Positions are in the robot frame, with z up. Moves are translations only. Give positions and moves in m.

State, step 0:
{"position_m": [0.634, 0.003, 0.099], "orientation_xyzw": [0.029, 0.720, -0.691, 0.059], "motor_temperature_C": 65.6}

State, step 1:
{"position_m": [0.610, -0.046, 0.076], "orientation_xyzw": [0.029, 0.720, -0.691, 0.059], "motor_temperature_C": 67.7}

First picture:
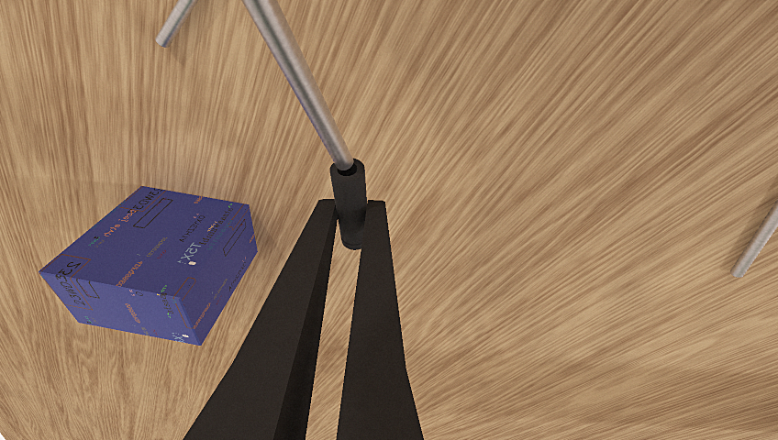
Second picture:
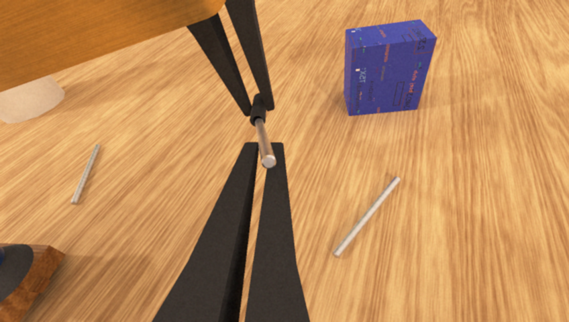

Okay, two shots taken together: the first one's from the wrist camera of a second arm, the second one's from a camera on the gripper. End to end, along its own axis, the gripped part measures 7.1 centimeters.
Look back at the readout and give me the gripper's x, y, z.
[0.610, -0.046, 0.076]
